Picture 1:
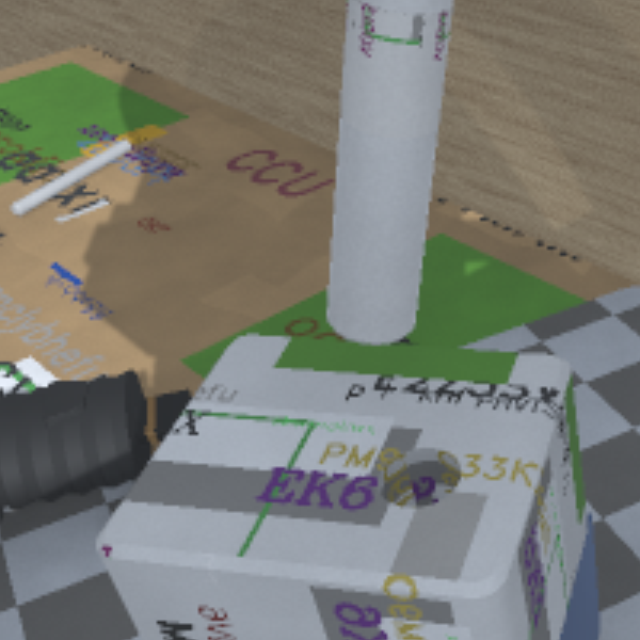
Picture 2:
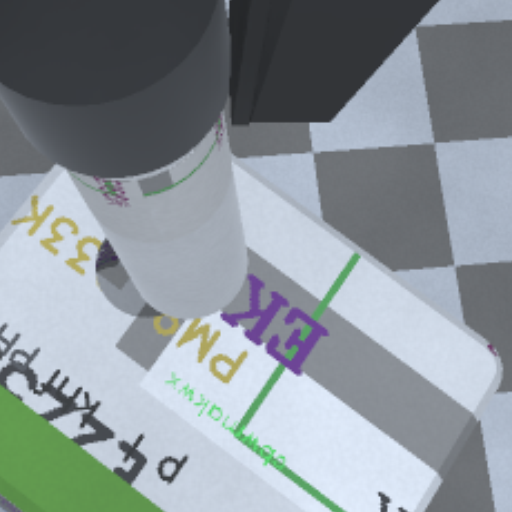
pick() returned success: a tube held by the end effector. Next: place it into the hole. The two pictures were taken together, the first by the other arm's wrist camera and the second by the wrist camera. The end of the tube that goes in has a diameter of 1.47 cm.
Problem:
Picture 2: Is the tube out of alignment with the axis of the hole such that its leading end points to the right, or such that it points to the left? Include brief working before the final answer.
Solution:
Leading end at (189, 263)
50 mm back along its center line: (136, 120)
If it were straight, that would be at (292, 134)
The difference has a component of 151.5 px to the left
At about 11.53 px/mm, that's 151.5 / 11.53 = 13.1 mm
Its tail end leans asin(13.1 / 50) = 15° that way, so its leading end points to the right
Answer: right

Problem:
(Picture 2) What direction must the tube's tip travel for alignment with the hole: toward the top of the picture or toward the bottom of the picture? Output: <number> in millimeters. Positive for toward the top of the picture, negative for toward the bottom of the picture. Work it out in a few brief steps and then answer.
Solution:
Leading end at (189, 263), hole at (145, 268)
Gap along the axis ≈ 31.7 mm
Pushed straight in, it lands at (152, 308)
Its miss has a component of 40.6 px toward the bottom of the picture
Scale that way ≈ 6.48 px/mm
Offset = 40.6 / 6.48 = 6.3 mm
Answer: +6.3

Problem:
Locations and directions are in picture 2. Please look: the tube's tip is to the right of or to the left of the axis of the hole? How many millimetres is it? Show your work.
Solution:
Leading end at (189, 263), hole at (145, 268)
Gap along the axis ≈ 31.7 mm
Pushed straight in, it lands at (152, 308)
Its miss has a component of 7.4 px to the right
Scale that way ≈ 6.51 px/mm
Offset = 7.4 / 6.51 = 1.1 mm
Answer: 1.1 mm right

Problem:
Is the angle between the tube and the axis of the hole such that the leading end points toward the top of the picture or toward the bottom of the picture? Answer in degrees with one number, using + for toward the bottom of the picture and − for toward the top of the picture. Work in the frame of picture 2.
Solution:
+2
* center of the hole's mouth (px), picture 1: (419, 477)
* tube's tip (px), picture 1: (370, 322)
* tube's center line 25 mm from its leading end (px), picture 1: (383, 189)
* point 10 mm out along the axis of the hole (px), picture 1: (410, 436)
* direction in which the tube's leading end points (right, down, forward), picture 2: [0.14, 0.33, 0.93]
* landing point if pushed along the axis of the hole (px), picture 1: (403, 458)
